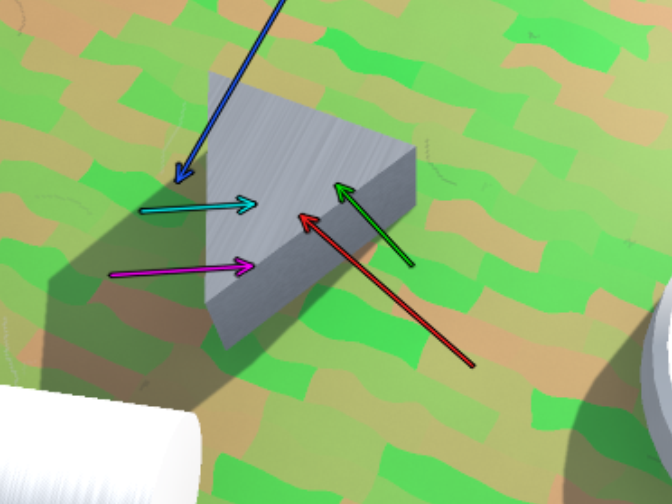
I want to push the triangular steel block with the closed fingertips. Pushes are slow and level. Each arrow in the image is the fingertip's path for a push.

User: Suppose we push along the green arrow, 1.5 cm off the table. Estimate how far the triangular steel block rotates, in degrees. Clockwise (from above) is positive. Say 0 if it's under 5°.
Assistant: -32
